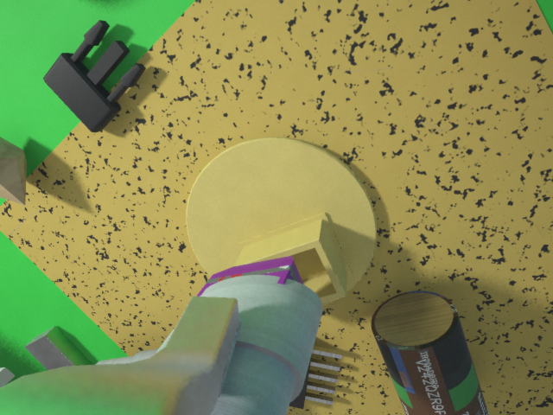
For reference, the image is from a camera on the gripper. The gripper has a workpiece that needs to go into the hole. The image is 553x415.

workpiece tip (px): (269, 279)
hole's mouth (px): (288, 282)
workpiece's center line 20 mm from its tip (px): (249, 319)
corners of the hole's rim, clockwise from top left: (242, 271), (314, 247), (336, 293), (265, 312)
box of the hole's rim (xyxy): [242, 247, 336, 312]
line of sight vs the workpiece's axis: 41°
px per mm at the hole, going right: 2.6
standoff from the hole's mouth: 12 mm
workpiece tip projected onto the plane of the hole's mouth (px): (275, 261)

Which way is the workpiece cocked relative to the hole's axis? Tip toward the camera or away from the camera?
toward

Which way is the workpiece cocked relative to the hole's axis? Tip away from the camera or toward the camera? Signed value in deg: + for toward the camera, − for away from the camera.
4

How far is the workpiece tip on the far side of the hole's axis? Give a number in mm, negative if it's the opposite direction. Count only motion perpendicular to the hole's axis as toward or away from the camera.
-7

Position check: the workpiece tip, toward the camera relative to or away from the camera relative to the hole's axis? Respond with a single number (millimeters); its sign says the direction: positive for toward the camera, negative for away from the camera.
7

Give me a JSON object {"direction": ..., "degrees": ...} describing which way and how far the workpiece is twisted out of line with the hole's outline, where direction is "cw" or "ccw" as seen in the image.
{"direction": "cw", "degrees": 4}

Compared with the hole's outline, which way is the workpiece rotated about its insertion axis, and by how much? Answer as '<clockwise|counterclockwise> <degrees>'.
clockwise 4

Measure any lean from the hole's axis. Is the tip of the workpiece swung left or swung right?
It's swung right.

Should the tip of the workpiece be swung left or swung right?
It should be swung left.

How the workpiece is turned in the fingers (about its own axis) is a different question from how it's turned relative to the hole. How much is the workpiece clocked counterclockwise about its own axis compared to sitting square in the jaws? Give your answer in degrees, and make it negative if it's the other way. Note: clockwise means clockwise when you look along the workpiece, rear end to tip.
19
